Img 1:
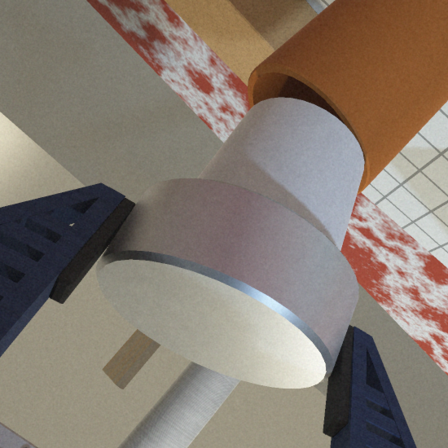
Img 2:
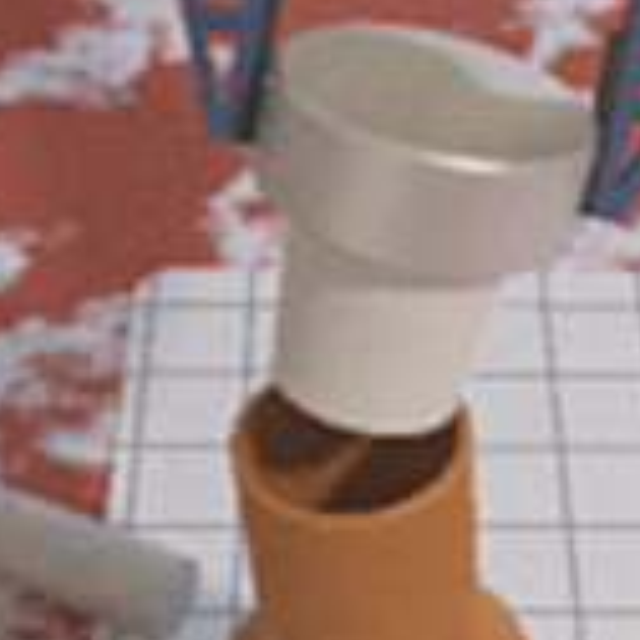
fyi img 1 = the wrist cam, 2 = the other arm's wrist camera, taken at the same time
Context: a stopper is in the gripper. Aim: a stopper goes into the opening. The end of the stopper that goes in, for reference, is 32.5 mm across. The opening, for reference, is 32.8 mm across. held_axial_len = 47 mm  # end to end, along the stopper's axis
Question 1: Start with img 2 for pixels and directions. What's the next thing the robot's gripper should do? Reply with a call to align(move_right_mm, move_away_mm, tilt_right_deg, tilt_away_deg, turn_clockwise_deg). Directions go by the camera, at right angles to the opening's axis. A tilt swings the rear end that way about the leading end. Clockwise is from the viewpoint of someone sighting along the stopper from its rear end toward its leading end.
align(-2.8, -5.2, -17, -11, 0)
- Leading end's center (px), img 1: (302, 151)
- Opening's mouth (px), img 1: (305, 136)
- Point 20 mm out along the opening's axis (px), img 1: (247, 191)
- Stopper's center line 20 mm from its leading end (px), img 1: (268, 219)
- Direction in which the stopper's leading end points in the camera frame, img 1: [0.32, -0.82, 0.48]
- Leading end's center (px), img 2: (364, 380)
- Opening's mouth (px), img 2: (350, 434)
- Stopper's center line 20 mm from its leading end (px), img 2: (393, 263)
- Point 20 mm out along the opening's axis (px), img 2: (340, 335)
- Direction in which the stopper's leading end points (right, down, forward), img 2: [-0.22, 0.81, 0.55]
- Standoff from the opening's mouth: 6 mm
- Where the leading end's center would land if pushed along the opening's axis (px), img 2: (367, 409)
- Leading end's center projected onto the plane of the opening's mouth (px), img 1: (320, 134)
